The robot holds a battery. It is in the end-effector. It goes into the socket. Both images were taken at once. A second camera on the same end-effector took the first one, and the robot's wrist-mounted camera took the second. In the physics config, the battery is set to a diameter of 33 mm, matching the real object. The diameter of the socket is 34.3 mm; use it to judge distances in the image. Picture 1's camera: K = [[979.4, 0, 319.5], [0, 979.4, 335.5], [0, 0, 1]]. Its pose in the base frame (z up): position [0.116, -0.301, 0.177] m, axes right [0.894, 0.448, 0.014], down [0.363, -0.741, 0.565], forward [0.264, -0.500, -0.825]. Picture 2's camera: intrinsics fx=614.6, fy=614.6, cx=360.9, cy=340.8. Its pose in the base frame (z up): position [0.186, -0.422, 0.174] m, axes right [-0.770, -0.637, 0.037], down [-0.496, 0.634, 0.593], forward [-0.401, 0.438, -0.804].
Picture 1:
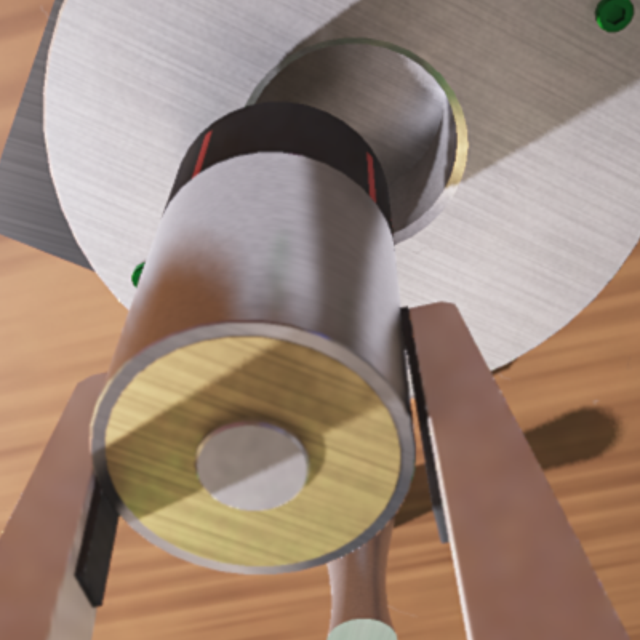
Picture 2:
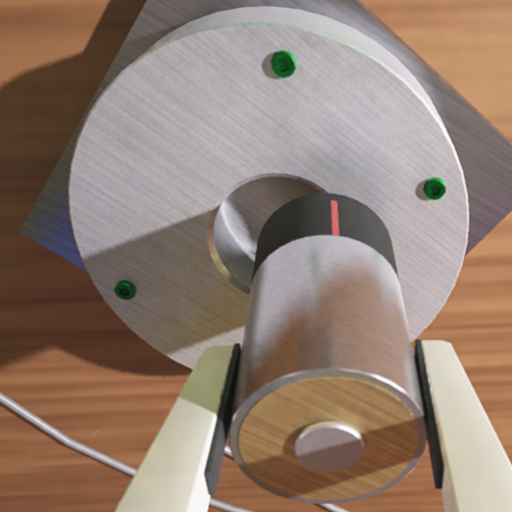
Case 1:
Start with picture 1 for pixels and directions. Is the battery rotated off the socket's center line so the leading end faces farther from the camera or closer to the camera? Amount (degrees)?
2.0 degrees farther
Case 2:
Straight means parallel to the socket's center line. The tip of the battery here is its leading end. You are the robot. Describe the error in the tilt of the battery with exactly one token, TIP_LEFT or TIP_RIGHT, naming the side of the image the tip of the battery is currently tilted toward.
TIP_RIGHT
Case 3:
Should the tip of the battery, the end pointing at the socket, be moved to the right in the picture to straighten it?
No
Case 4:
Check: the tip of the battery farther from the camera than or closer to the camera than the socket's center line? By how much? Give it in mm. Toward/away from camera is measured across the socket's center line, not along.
3.8 mm farther
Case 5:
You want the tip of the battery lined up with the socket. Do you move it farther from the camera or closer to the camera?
Closer
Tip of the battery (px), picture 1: [281, 205]
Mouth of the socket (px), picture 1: [351, 153]
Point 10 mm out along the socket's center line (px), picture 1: [354, 180]
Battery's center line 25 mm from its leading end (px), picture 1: [272, 285]
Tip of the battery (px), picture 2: [325, 255]
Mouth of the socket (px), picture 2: [280, 242]
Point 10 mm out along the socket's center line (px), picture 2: [277, 261]
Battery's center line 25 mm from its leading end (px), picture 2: [326, 316]
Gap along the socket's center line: 10.0 mm
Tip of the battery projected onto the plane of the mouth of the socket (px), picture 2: [325, 236]
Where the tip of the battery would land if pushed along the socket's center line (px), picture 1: [282, 176]
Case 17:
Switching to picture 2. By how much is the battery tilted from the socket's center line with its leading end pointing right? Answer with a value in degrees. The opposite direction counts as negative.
-1.4
